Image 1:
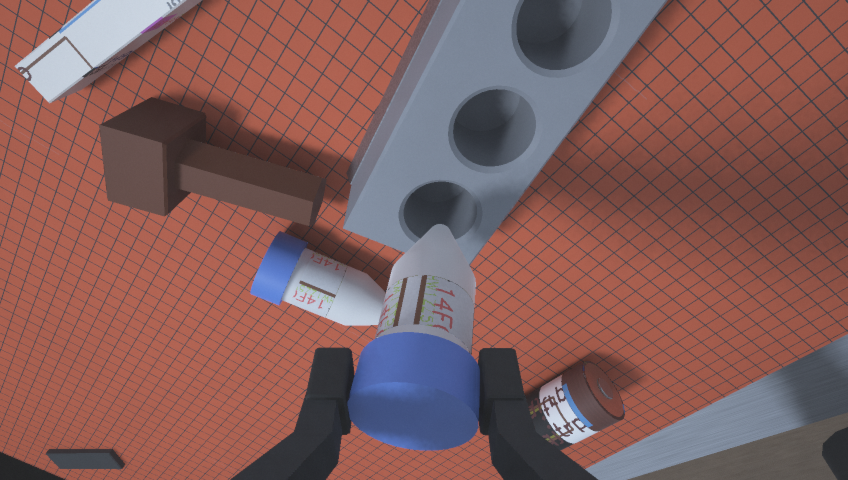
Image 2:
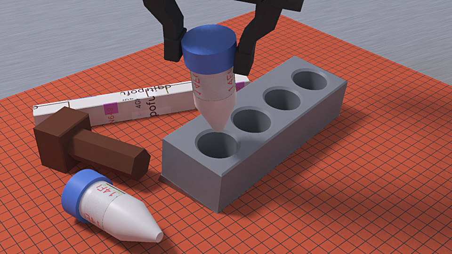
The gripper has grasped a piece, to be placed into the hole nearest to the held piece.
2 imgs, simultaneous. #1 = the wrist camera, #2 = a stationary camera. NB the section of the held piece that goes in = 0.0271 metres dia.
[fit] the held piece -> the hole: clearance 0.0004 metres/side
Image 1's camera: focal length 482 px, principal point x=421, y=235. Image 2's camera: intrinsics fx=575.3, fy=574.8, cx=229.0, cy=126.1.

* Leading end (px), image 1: x=440, y=231
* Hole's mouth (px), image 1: x=440, y=216
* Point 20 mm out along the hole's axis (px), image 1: x=443, y=249
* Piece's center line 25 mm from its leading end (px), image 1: x=432, y=282
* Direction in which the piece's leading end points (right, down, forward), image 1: [0.13, -0.66, 0.74]
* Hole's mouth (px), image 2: x=217, y=142
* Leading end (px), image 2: x=218, y=129
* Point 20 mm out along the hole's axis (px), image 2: x=220, y=119
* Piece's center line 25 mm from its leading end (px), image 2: x=215, y=99
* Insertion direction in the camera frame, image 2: [-0.09, 0.78, 0.62]
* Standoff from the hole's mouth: 1.12 cm
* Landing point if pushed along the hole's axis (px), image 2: x=217, y=141
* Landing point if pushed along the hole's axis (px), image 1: x=439, y=213

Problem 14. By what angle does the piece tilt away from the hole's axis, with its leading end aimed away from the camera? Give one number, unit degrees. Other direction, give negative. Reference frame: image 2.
3.3

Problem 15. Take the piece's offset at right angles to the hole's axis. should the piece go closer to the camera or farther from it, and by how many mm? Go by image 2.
closer to the camera, 1.2 mm

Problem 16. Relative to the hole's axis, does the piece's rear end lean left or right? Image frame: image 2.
Left

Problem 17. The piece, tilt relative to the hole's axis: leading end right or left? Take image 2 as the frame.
Right
